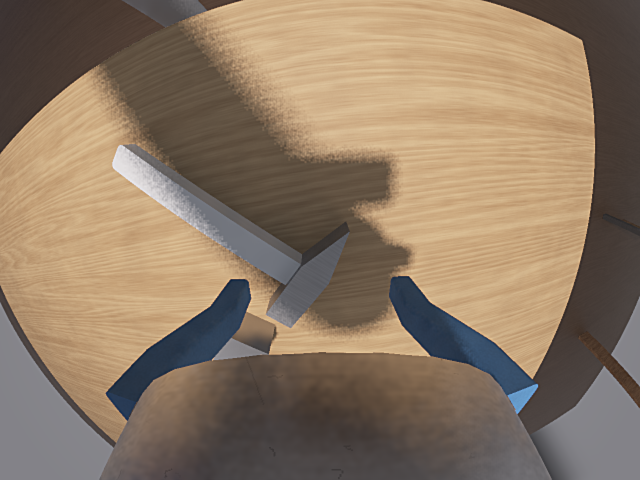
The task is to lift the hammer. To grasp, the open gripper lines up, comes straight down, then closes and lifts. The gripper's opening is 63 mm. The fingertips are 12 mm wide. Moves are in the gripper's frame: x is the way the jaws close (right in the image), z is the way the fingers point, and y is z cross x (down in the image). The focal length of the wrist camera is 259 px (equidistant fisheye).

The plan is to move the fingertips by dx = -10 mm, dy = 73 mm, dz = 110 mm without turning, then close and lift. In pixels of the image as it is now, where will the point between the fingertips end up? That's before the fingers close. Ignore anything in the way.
[309, 293]

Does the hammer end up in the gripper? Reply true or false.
false
